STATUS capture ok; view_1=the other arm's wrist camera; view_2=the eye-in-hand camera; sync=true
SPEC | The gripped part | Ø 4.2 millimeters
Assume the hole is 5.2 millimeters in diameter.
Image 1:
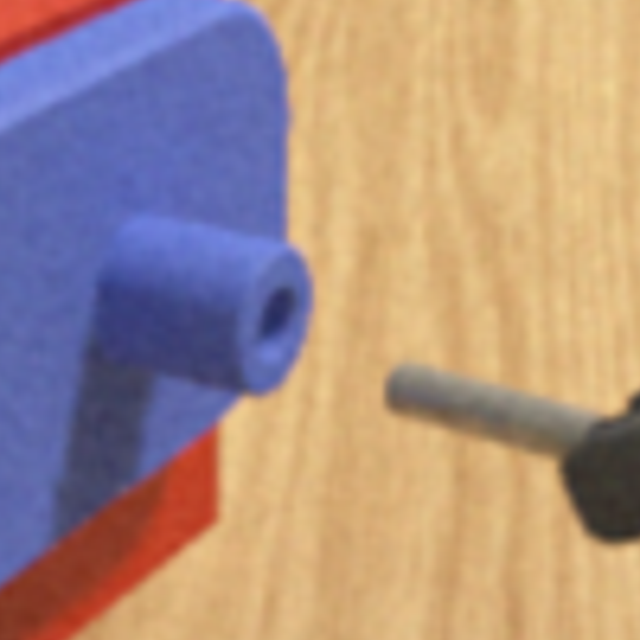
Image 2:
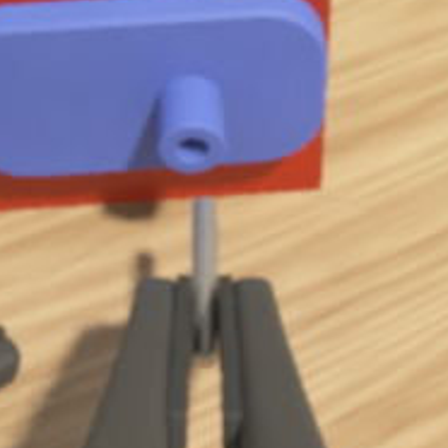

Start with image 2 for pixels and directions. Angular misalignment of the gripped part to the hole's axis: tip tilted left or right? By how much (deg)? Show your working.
Tip at (204, 202)
30 mm back along its center line: (204, 357)
If it were straight, that would be at (215, 355)
The difference has a component of 10.4 px left
At about 6.84 px/mm, that's 10.4 / 6.84 = 1.5 mm
Its back end leans asin(1.5 / 30) = 3° that way, so its tip points right
So: Right, 3°

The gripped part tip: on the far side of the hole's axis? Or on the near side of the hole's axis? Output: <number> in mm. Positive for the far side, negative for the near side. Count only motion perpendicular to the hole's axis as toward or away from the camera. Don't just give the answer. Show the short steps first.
Image 2: tip at (204, 202), hole at (192, 150)
Image 1: tip at (393, 385), hole at (277, 323)
Let g be the gap along the axis, d the offset away from image 2's camera, and s the offset to the right in image 2
s ≈ 1.6 mm
In image 2 it looks 8.9 mm out along the axis: 0.71 g + 0.7 d = 8.9
In image 1 it looks 2.5 mm across the axis (down is positive): 0.89 d - 0.45 s = 2.5
Solving: g = 9.0 mm, d = 3.6 mm
So: +3.6

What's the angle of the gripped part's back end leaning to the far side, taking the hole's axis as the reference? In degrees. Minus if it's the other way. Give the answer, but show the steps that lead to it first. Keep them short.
Tip at (204, 202)
30 mm back along its center line: (204, 357)
If it were straight, that would be at (215, 355)
The difference has a component of 1.0 px to the far side
At about 3.86 px/mm, that's 1.0 / 3.86 = 0.3 mm
Its back end leans asin(0.3 / 30) = 1° that way, so its tip points to the near side
So: +1
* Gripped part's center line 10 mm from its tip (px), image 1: (516, 419)
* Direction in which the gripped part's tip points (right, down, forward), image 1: [-0.78, -0.28, 0.55]
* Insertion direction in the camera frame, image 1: [-0.81, -0.25, 0.52]
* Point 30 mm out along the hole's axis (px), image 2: (200, 291)
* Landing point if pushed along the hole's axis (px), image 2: (202, 164)
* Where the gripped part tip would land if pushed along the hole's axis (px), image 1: (287, 359)

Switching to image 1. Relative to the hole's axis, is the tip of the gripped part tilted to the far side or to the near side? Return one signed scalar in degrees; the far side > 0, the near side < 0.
+2

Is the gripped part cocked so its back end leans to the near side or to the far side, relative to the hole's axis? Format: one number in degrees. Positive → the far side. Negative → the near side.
-2
